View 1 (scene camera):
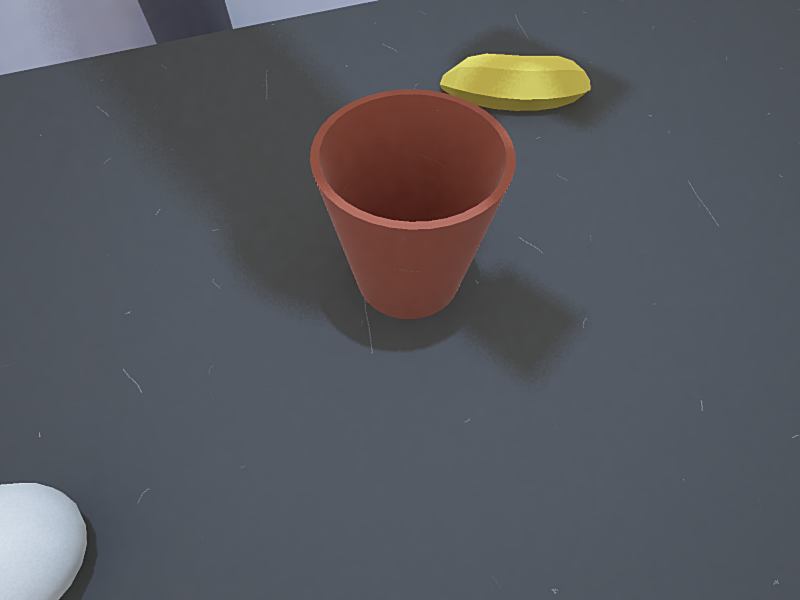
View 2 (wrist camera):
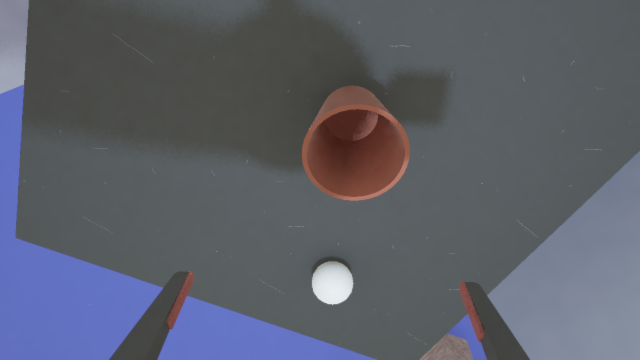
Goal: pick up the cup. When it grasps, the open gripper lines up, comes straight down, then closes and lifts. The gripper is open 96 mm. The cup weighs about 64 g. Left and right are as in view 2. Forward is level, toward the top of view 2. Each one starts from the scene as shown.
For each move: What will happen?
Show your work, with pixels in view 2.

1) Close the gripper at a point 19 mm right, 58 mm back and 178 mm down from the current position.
Open fingertips: (295, 171) and (408, 175)
Their height above the table: 60 mm
Way in: clear.
The fingers overlap it by 25 mm from their tips.
They meet a corner or a slope.
That's too steep for friction to hold.
Answer: It slips out as the fingers close.

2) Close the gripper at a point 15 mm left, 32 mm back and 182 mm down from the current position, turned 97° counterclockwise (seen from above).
Open fingertips: (305, 85) and (318, 191)
Their height above the table: 56 mm
Way in: clear.
The fingers overlap it by 29 mm from their tips.
They meet a corner or a slope.
That's too steep for friction to hold.
Answer: It slips out as the fingers close.

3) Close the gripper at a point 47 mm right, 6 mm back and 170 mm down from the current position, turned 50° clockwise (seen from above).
Open fingertips: (354, 70) and (425, 164)
Their height above the table: 68 mm
Way in: clear.
The fingers overlap it by 17 mm from their tips.
They meet a corner or a slope.
That's too steep for friction to hold.
Answer: It slips out as the fingers close.

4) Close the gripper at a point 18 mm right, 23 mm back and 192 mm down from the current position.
Open fingertips: (294, 127) and (409, 130)
Their height above the table: 45 mm
Way in: clear.
The fingers overlap it by 39 mm from their tips.
Width at the pads: 76 mm
Once gripped, the pads press on it head-on.
Weight: about 64 g
Center of mass: (352, 131), 5 mm horizontally from the middle of where it's gripped
The pads can hold that.
Answer: It's held firmly, and lifts cleanly.
